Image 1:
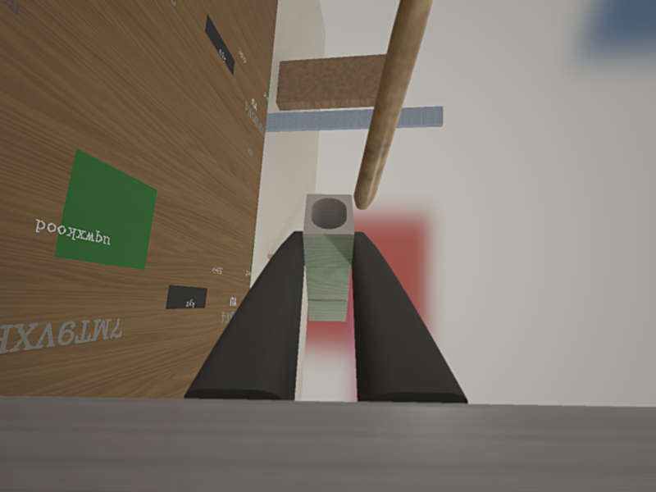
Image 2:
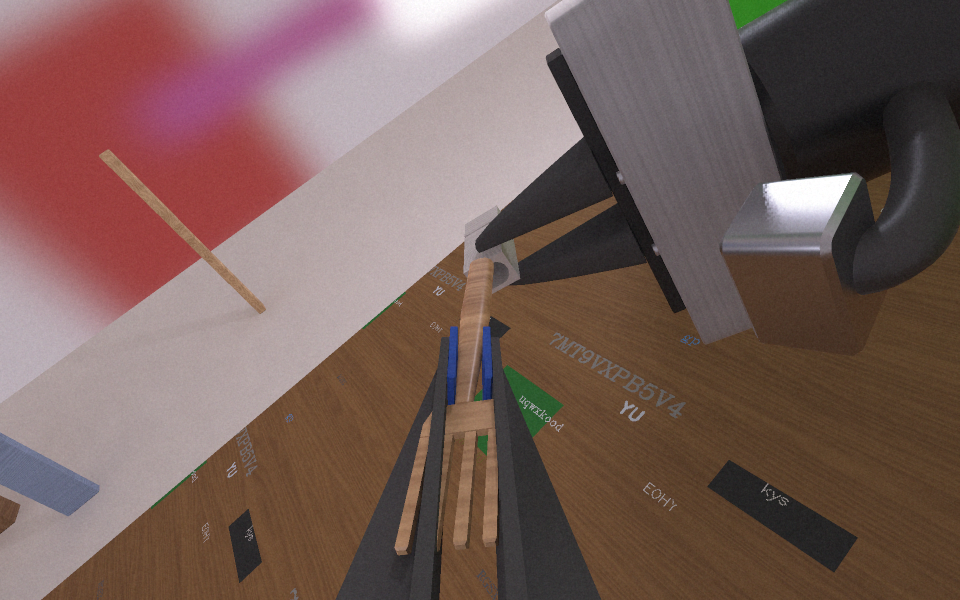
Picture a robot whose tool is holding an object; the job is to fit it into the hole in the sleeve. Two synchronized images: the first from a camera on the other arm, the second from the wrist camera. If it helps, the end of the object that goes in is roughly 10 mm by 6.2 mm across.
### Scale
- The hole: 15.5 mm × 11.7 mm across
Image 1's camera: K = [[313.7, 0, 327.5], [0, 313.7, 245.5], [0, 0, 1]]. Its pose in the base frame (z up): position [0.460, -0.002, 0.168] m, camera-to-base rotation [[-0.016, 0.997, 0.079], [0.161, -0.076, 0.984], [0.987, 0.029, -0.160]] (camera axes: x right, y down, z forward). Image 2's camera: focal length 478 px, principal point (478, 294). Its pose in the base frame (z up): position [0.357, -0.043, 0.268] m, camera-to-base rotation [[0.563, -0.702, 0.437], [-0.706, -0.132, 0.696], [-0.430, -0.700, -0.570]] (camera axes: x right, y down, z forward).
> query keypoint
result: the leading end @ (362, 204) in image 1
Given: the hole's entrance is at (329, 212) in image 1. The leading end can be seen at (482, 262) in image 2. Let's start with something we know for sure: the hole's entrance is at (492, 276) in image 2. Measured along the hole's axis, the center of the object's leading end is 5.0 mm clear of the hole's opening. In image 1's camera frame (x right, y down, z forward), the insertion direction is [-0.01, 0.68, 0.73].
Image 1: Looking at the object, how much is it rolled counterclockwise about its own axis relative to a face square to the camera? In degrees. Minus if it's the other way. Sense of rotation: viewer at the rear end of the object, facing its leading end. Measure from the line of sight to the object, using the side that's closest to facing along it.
-7
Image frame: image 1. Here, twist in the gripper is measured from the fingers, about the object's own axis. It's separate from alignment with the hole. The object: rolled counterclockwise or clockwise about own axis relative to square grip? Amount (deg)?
13° counterclockwise
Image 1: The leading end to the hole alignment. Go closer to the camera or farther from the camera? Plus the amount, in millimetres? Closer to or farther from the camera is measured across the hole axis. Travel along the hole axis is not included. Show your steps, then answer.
Image 1: leading end at (362, 204), hole at (329, 212)
Image 2: leading end at (482, 262), hole at (492, 276)
Let g be the gap along the axis, d the offset away from image 1's camera, and s the offset to the right in image 1
s ≈ 10.5 mm
In image 1 it looks 2.9 mm out along the axis: 0.75 g + 0.66 d - 0.04 s = 2.9
In image 2 it looks -3.7 mm across the axis (right is positive): -0.91 d - 0.41 s = -3.7
Solving: g = 5.0 mm, d = -0.7 mm
Answer: 0.7 mm farther
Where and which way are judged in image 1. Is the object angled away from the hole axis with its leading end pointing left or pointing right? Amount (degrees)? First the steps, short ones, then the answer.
Leading end at (362, 204)
30 mm back along its center line: (387, 108)
If it were straight, that would be at (373, 107)
The difference has a component of 14.3 px right
At about 4.14 px/mm, that's 14.3 / 4.14 = 3.5 mm
Its rear end leans asin(3.5 / 30) = 7° that way, so its leading end points left
Answer: 7° left
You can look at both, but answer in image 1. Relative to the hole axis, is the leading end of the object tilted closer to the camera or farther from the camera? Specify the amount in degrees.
1° closer
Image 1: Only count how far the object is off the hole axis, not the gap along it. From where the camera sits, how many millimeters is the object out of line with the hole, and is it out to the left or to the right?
10.5 mm, to the right
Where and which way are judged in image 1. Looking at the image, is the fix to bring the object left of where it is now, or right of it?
The fix is to bring it left.
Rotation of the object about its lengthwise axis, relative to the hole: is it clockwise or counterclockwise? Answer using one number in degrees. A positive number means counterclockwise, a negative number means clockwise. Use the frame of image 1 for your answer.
-20
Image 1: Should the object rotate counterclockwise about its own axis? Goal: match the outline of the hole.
Yes
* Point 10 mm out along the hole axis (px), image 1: (329, 187)
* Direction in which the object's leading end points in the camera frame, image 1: [-0.13, 0.68, 0.73]
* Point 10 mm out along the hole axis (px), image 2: (492, 287)
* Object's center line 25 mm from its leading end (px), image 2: (478, 288)
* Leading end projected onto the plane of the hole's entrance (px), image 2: (482, 256)
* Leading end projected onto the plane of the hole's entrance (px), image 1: (361, 216)
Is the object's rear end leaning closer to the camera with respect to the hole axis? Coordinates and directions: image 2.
Yes
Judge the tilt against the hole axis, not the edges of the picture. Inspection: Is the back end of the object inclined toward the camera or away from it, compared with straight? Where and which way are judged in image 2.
The back end is inclined 6° toward the camera.
